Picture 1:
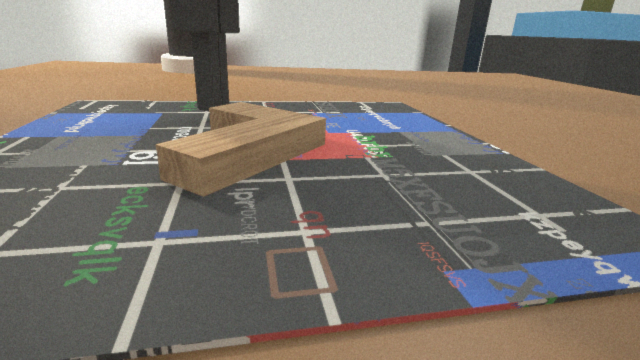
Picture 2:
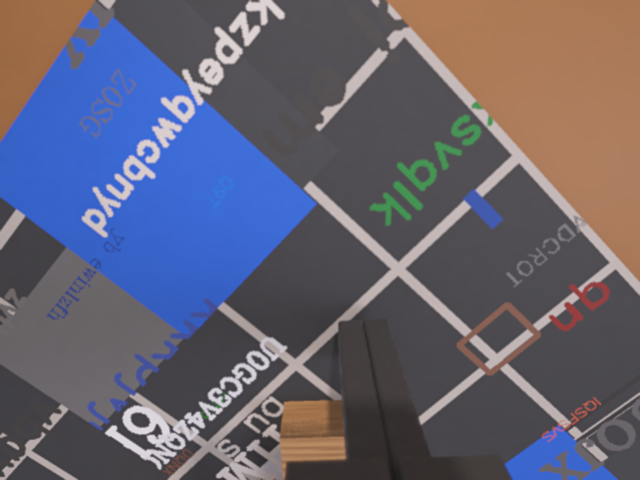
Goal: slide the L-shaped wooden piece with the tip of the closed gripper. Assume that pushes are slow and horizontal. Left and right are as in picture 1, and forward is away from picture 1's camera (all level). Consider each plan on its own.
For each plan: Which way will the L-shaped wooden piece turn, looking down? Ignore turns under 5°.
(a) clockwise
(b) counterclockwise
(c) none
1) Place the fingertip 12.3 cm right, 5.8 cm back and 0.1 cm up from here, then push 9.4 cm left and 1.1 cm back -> b
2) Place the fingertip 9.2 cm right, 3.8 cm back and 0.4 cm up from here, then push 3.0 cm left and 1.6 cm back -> c
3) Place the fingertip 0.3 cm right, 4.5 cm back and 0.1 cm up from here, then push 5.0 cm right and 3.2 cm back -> c
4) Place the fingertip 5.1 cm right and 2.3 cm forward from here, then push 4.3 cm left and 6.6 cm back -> b
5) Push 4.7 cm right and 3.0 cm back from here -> a
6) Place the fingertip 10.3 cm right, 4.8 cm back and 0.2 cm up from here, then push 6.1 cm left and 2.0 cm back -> b
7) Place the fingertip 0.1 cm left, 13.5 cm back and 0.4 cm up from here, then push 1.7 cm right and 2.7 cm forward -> c
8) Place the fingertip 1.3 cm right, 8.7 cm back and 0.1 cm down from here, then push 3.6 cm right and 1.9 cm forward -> b
